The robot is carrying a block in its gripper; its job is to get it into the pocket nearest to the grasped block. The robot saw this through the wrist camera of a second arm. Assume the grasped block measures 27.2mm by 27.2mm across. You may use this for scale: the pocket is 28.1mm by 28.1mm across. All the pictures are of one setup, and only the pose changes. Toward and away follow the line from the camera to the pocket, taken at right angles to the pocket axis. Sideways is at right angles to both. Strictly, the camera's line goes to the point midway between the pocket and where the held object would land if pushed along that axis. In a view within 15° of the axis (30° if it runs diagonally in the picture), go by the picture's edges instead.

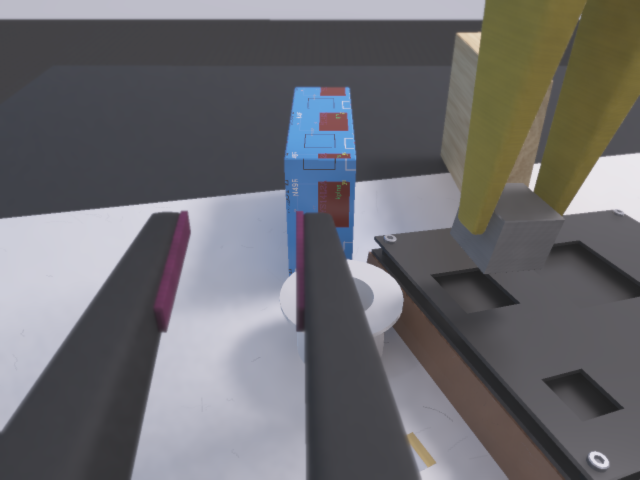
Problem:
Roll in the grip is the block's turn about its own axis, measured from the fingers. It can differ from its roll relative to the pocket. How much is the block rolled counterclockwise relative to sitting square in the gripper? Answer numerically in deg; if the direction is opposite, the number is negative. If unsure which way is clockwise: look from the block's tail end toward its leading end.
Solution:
0

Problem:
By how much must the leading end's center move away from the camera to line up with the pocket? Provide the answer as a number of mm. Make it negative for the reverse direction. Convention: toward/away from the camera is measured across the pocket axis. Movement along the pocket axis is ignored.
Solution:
4.4

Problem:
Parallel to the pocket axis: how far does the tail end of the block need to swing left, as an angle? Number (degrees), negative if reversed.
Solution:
3

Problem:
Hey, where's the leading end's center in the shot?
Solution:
[494, 251]

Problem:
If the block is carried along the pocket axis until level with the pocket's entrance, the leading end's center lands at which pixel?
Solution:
[479, 296]

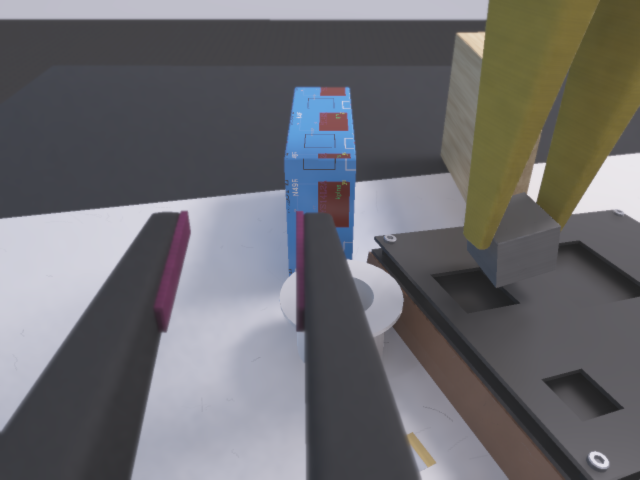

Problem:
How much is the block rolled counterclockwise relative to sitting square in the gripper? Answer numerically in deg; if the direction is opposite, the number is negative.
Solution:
-9

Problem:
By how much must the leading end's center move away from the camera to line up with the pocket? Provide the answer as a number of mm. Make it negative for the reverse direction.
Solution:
-14.4

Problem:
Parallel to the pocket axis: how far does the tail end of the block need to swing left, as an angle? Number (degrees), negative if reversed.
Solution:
-12

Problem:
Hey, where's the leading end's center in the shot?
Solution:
[509, 260]

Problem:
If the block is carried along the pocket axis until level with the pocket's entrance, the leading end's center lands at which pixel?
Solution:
[502, 280]

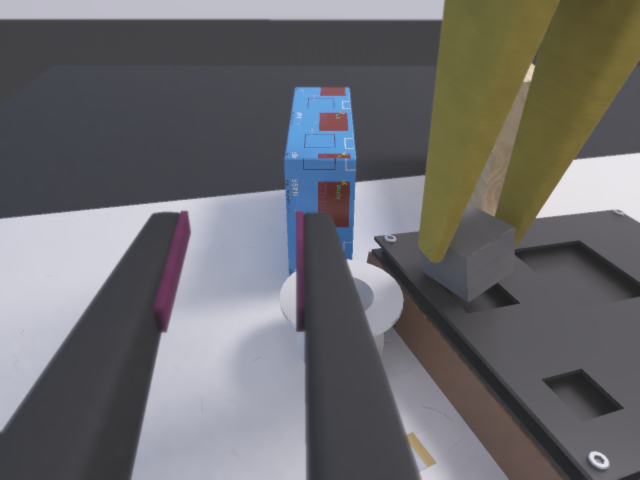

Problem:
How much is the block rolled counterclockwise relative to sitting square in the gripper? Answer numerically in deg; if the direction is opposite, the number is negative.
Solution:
11

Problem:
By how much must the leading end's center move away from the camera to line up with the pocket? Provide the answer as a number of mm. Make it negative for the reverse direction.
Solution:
-2.9

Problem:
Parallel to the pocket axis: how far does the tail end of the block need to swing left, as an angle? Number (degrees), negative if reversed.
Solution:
-14

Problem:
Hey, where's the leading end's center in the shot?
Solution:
[467, 272]

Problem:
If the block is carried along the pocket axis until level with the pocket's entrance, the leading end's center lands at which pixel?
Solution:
[464, 281]

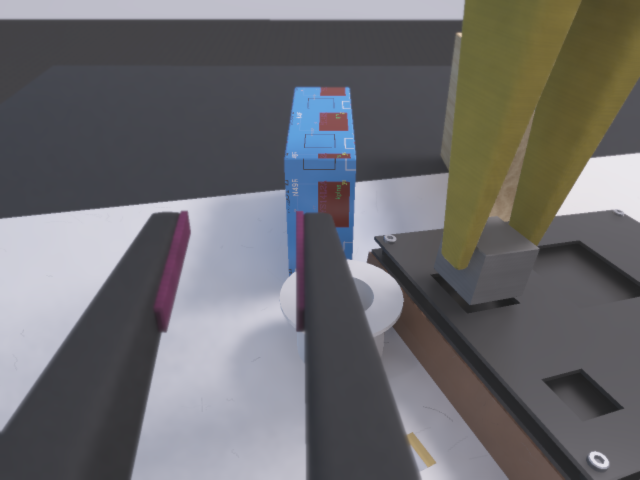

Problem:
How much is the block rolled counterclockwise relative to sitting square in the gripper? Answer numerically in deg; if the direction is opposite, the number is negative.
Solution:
0

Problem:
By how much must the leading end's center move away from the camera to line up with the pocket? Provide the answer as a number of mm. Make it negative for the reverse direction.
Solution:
0.0

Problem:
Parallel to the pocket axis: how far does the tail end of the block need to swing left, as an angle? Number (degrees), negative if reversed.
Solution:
0

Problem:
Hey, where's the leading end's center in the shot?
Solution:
[476, 282]

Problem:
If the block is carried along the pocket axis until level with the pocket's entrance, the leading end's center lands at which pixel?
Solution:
[474, 288]

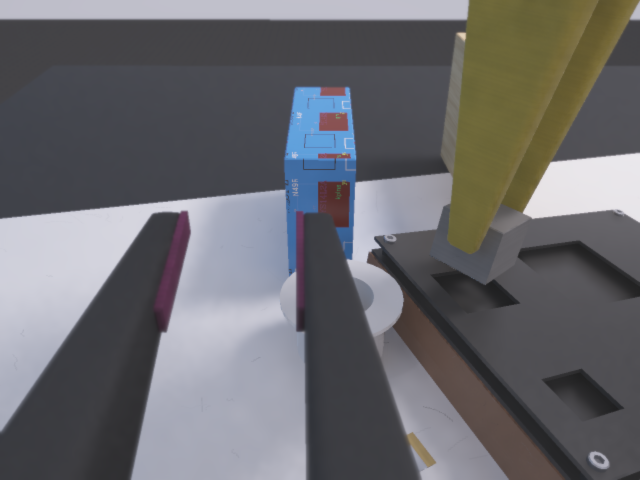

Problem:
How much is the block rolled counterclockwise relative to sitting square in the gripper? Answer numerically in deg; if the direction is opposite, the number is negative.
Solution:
0

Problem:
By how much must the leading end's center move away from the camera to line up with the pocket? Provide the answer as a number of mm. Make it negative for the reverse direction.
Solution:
-4.2

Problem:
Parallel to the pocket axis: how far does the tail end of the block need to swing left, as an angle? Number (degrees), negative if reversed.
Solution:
1

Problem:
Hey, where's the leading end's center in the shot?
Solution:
[471, 260]

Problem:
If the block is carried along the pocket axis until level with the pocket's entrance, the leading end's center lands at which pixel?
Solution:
[465, 280]

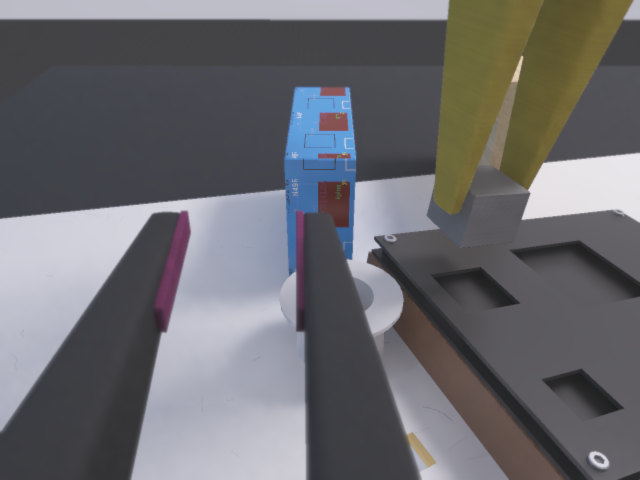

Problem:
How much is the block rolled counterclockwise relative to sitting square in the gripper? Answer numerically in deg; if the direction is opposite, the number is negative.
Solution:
-6

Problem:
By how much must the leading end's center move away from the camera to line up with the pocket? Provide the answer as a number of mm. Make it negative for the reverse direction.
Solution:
-10.0

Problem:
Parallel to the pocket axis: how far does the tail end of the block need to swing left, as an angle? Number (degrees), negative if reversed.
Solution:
0

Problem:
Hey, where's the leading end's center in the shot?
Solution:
[468, 229]

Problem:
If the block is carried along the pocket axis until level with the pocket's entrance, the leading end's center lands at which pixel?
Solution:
[456, 270]
